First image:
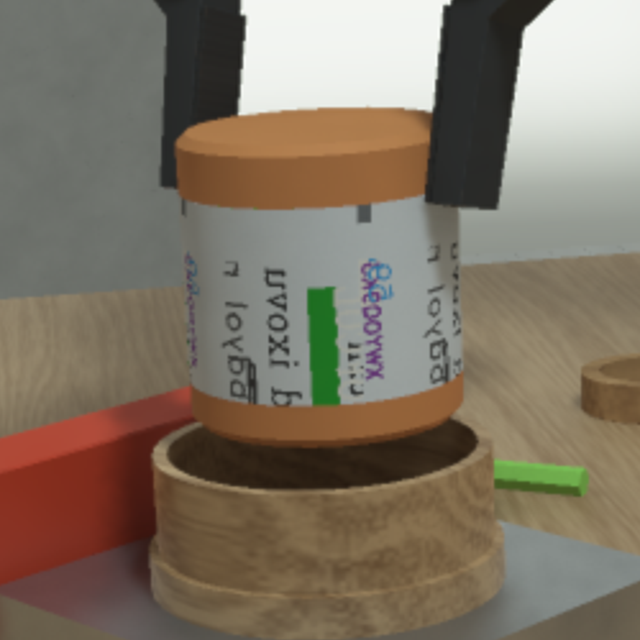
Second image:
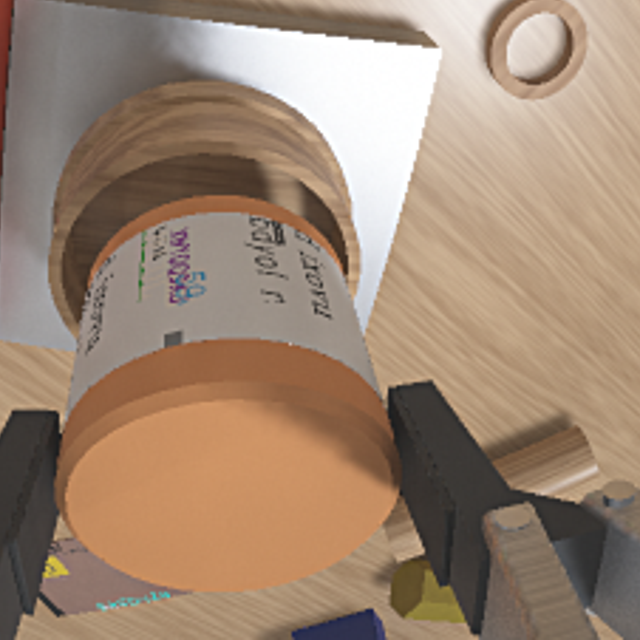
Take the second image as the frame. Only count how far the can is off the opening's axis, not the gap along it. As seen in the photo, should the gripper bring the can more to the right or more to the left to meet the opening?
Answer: It should bring it more to the left.
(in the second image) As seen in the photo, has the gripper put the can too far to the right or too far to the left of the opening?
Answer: It has put it too far to the right.
